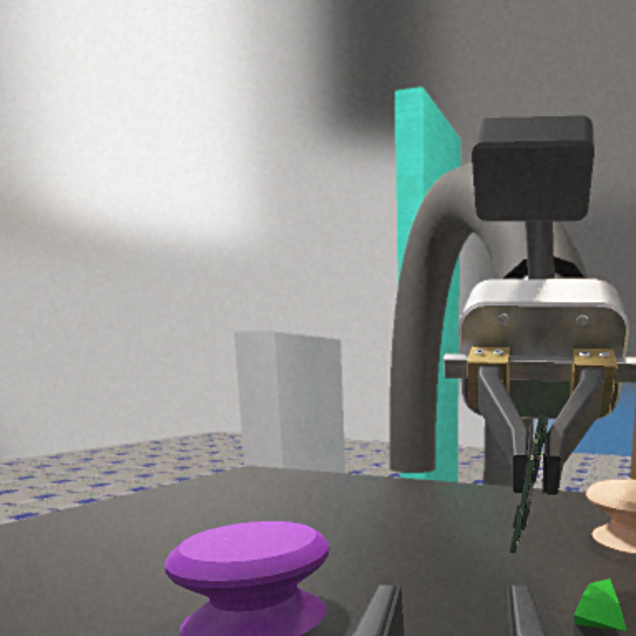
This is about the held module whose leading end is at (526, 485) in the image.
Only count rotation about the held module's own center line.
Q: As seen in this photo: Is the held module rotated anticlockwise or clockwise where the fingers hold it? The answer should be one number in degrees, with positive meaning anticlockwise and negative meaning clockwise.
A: -10
